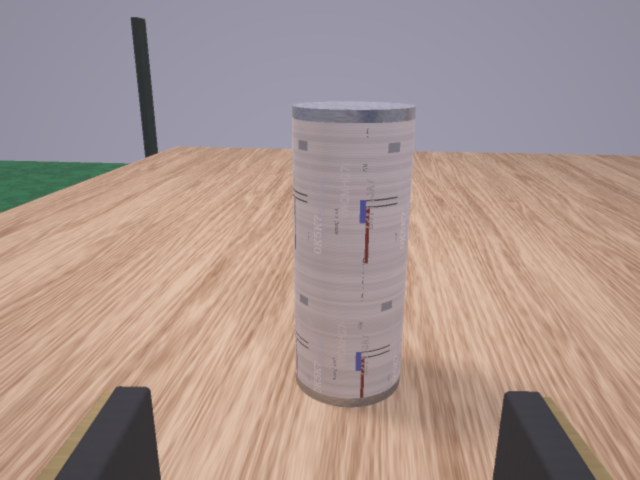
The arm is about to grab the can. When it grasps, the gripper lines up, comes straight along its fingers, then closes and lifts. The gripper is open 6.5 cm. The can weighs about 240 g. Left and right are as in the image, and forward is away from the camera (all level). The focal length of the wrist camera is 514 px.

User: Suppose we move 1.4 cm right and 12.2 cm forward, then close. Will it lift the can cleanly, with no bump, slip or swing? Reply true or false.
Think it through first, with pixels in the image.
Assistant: Open fingertips: [279, 240] and [435, 241]
Their height above the table: 8.0 cm
Way in: clear.
The fingers overlap it by 0.2 cm from their tips.
They only catch its edge, so the first finger pushes it aside.
Answer: false
